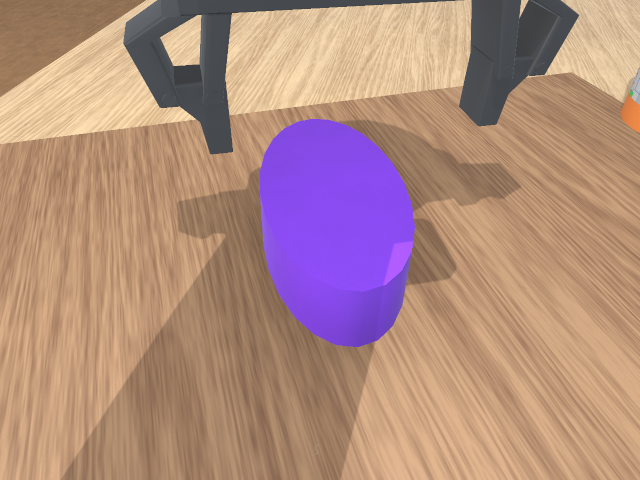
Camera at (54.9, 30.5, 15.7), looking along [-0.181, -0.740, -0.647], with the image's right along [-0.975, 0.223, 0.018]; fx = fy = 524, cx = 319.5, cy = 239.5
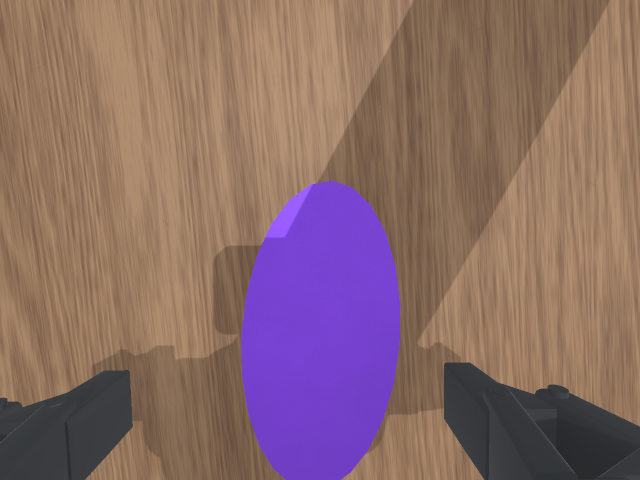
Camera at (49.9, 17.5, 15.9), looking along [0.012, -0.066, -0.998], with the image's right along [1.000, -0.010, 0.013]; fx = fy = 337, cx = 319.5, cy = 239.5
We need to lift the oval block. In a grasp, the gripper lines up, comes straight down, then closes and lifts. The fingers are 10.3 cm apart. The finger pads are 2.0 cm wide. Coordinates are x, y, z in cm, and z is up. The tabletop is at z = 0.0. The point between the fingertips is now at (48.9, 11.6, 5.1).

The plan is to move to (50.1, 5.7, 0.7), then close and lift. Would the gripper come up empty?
Yes.
